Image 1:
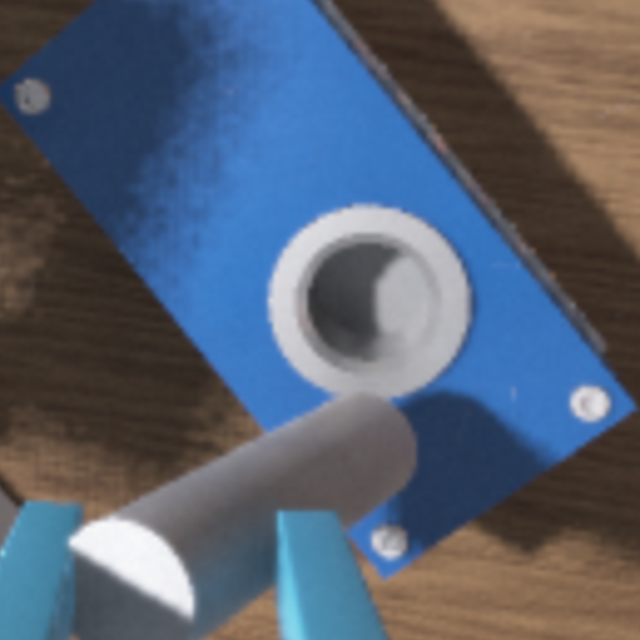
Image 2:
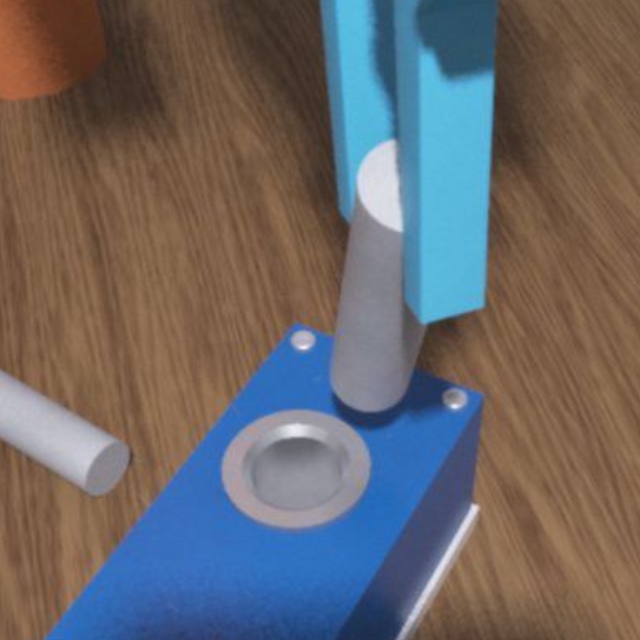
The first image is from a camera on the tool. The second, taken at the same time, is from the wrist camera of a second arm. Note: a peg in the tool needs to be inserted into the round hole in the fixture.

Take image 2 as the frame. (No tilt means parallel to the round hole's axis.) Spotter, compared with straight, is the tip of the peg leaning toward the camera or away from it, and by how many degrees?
Away from the camera, 18°

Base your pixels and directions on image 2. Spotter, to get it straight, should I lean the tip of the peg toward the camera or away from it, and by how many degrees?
Toward the camera, 18°

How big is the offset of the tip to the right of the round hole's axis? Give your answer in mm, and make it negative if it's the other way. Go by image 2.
17

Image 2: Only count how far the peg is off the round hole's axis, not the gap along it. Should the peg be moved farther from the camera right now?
No

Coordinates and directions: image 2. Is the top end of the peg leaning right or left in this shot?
Right.
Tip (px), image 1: (363, 446)
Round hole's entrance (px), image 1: (367, 304)
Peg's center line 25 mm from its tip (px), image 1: (299, 487)
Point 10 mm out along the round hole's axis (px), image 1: (365, 315)
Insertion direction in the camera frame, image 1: [0.20, -0.16, 0.97]
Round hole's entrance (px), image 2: (296, 466)
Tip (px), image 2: (369, 374)
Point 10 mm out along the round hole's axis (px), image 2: (293, 438)
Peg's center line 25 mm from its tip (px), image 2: (381, 322)
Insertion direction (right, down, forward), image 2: [-0.02, 0.61, 0.79]
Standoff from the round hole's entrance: 23 mm
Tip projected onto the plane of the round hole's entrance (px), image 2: (370, 440)
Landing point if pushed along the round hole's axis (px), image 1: (367, 408)

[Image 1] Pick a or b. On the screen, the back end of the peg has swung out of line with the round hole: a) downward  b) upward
b

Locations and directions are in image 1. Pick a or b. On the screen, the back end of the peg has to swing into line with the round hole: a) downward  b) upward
a
